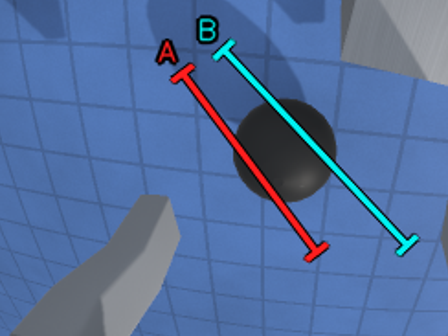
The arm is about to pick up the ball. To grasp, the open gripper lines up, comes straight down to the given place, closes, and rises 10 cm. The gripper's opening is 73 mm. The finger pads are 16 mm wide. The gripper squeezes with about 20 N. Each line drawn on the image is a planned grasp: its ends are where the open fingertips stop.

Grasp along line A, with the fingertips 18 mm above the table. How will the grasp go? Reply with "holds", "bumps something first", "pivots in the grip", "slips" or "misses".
holds
